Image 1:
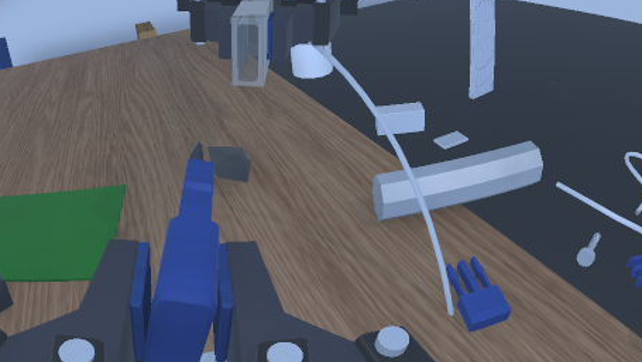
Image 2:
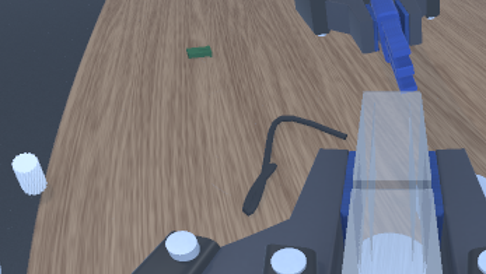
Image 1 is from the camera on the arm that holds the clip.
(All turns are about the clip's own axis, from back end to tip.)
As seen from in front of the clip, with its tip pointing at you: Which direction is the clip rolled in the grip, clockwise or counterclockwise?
counterclockwise
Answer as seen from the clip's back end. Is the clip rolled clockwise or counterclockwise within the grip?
clockwise
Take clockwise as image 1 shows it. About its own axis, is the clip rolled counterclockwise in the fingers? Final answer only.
no
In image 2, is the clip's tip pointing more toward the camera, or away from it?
toward
